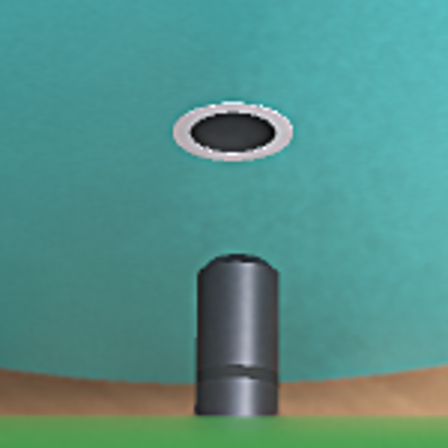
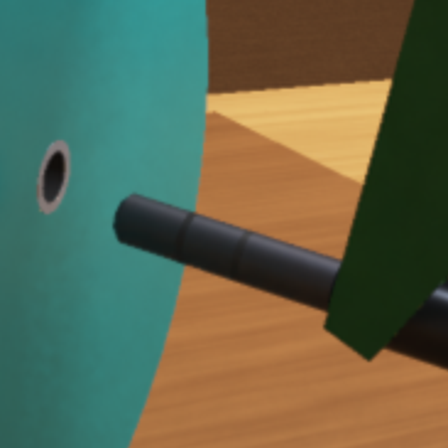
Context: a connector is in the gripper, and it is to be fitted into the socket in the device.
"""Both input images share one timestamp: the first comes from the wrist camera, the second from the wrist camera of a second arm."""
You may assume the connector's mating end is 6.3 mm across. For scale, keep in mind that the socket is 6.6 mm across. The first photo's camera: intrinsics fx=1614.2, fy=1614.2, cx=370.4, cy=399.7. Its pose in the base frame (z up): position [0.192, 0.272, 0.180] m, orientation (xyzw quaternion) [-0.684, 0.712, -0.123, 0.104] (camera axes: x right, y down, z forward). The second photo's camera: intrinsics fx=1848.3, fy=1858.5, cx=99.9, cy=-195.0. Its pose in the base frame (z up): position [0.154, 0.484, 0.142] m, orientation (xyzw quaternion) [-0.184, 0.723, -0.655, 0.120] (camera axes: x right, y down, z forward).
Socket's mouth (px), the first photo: (233, 132)
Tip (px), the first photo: (239, 263)
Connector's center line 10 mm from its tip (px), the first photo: (237, 388)
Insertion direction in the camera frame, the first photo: [-0.04, -0.95, 0.32]
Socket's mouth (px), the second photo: (53, 176)
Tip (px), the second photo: (121, 216)
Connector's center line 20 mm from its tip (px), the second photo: (268, 264)
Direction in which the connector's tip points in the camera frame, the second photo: [-0.88, -0.19, 0.44]
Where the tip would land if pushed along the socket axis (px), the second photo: (52, 200)
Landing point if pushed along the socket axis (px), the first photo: (236, 151)
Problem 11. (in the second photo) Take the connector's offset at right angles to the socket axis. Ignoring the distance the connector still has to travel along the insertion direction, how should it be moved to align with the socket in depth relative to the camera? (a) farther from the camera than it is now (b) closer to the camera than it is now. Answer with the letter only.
b
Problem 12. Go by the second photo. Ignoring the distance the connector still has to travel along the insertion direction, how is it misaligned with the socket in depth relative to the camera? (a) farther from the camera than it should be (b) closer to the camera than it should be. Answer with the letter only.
a
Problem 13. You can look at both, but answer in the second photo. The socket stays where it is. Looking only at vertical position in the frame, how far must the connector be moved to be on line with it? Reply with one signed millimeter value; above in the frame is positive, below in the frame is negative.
+3 mm
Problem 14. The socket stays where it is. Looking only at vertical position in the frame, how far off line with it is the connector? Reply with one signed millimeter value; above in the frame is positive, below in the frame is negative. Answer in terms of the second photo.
-3 mm
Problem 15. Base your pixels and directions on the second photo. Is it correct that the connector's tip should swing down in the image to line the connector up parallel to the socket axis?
Yes
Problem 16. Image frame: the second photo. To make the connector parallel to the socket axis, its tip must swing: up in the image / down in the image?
Down
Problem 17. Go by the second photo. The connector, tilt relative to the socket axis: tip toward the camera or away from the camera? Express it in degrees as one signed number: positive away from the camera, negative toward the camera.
0.4
